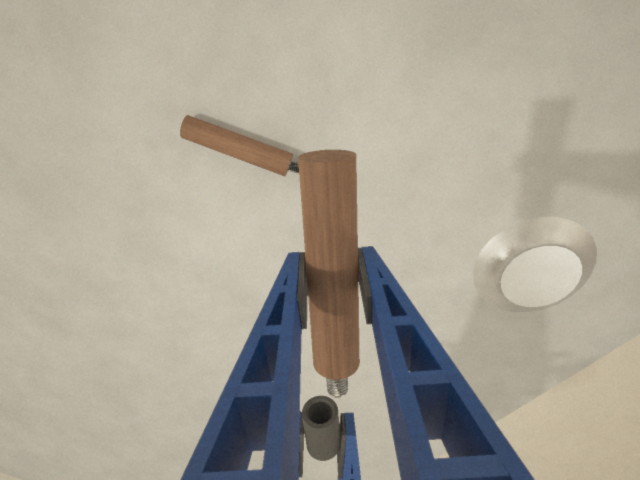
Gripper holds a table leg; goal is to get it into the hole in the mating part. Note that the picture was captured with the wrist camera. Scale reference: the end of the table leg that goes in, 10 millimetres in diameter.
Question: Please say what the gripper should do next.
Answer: Tilt the table leg's back end 3 deg toward the viewer, pivoting on its tip. Shift the table leg 8.7 mm to the left and 6.5 mm toward the viewer. Then push it straight in.

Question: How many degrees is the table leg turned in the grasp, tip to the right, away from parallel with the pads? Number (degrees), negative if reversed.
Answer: -2
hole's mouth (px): (320, 411)
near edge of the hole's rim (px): (320, 422)
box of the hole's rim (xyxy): [307, 400, 332, 422]
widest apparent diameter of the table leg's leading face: 21 px
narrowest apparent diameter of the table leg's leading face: 17 px
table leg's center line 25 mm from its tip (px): (335, 347)
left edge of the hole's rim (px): (307, 412)
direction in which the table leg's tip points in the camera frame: [0.05, 0.90, 0.43]
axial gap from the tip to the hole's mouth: 4.8 mm
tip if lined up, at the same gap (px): (319, 404)
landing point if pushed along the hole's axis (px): (338, 396)
